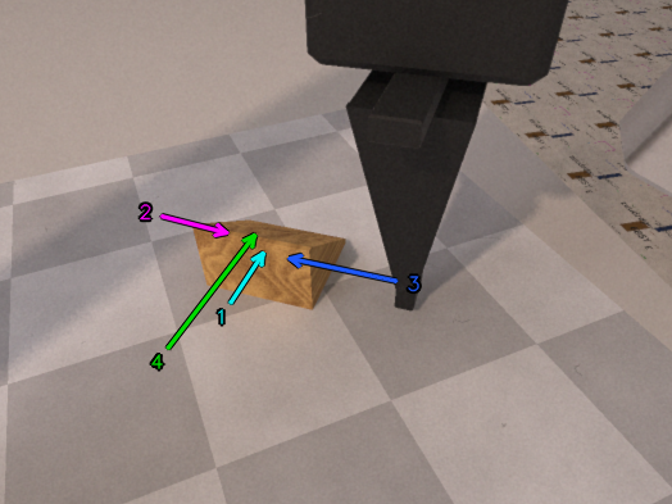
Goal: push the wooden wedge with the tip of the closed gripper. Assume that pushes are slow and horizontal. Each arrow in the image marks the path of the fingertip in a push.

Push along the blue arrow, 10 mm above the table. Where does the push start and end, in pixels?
From (395, 280) to (290, 258)

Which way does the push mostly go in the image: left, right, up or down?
left

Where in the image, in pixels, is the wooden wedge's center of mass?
(271, 253)

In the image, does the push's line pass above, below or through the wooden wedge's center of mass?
Through it

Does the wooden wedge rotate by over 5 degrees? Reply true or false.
false
